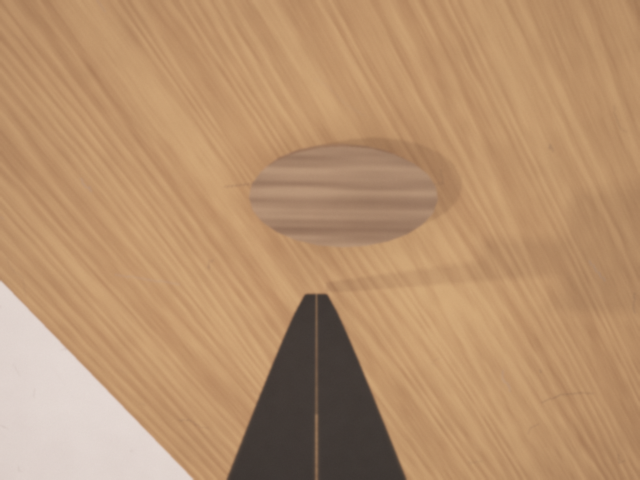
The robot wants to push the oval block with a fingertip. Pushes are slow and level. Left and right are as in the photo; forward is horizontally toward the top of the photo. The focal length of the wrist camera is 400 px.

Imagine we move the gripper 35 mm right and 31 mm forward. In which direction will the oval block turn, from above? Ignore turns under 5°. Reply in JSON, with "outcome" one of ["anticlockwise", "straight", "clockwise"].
{"outcome": "anticlockwise"}

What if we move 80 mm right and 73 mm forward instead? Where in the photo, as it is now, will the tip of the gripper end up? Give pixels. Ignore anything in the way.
[529, 116]

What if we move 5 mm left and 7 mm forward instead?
[304, 281]

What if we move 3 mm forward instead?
[316, 290]
